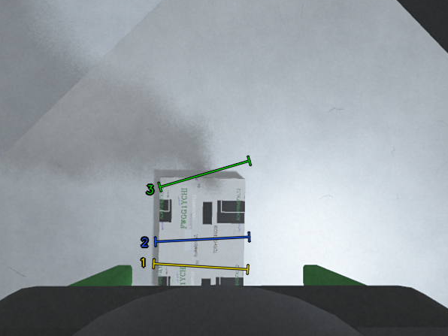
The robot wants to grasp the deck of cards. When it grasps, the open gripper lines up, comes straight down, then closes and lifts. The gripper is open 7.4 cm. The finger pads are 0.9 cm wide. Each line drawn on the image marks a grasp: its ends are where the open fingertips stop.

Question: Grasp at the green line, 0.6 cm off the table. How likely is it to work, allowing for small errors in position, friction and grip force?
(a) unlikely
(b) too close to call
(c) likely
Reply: a
